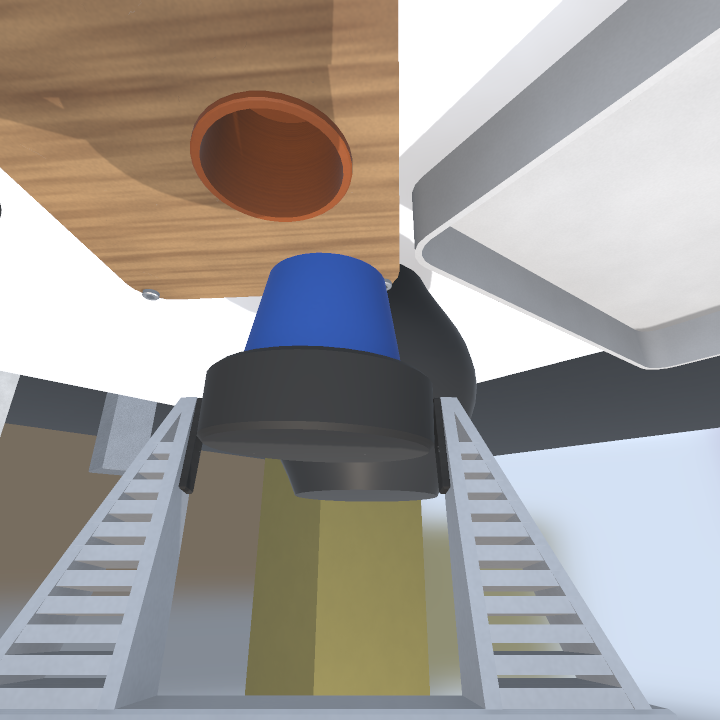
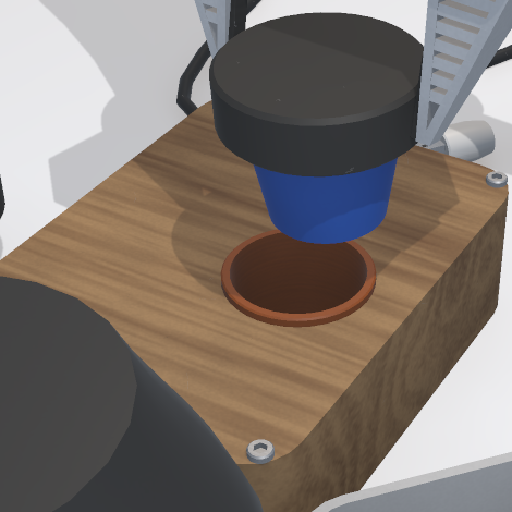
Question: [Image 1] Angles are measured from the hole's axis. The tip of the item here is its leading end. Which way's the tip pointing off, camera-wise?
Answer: Toward the camera.
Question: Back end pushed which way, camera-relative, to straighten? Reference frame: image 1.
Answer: Toward the camera.
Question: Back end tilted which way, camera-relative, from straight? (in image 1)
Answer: Away from the camera.
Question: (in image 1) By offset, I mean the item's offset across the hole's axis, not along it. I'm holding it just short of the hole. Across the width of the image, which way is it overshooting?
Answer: To the right.
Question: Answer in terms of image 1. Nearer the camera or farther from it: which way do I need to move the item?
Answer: Nearer the camera.
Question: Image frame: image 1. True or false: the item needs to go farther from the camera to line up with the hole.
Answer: False
